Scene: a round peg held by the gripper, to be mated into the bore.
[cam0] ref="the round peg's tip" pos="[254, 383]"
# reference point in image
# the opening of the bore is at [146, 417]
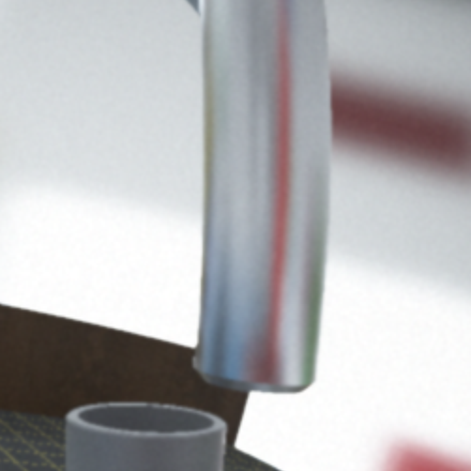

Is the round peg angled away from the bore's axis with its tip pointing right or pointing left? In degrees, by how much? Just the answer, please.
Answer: 1° left
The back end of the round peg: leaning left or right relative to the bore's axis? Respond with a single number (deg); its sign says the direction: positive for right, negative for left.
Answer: 1
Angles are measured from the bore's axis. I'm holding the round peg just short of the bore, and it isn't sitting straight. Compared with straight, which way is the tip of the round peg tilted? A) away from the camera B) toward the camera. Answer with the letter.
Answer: A
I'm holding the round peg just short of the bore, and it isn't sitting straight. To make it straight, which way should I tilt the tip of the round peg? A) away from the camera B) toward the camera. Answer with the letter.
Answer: B
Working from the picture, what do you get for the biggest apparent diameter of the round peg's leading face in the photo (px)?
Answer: 101
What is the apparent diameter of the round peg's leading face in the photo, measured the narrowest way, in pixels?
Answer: 17
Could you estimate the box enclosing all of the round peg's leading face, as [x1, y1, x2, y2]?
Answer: [204, 374, 304, 394]
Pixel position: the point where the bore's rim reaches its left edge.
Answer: [79, 412]
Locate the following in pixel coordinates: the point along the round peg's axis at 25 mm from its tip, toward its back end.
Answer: [264, 241]
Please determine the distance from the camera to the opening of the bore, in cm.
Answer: 10.8 cm
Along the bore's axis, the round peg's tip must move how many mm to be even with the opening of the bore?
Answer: 7 mm
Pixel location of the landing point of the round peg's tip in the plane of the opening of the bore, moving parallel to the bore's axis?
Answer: [251, 422]
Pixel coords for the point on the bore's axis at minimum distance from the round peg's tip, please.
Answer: [148, 378]
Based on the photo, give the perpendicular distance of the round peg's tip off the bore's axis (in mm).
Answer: 19
